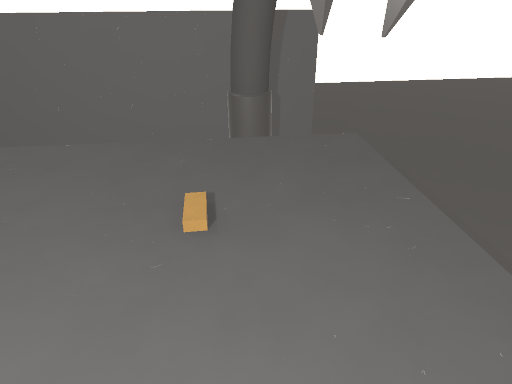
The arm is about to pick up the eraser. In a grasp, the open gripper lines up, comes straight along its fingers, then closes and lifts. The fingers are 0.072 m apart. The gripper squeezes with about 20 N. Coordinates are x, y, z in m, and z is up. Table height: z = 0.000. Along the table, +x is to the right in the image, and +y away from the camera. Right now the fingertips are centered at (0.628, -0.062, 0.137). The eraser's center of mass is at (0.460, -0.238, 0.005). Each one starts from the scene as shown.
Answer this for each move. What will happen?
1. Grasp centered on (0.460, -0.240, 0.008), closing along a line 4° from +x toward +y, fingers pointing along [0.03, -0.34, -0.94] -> It's held firmly, and lifts cleanly.
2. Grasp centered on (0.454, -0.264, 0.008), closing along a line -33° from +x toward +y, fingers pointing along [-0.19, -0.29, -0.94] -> It slips out as the fingers close.
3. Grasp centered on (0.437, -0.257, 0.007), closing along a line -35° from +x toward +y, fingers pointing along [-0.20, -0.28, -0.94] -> A finger catches its edge, and pushes it aside.
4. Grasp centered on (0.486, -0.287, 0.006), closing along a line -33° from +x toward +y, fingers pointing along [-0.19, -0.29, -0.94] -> A finger hits the eraser on the way in.
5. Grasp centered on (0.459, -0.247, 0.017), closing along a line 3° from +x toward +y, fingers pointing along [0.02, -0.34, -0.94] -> The fingers miss it, and close on air.
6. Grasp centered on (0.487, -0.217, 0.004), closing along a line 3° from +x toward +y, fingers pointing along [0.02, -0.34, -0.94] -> A finger hits the eraser on the way in.
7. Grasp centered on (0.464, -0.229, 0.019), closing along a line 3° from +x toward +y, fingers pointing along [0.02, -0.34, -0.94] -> The fingers miss it, and close on air.
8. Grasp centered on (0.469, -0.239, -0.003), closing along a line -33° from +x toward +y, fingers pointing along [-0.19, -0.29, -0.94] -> A finger hits the table on the way in.
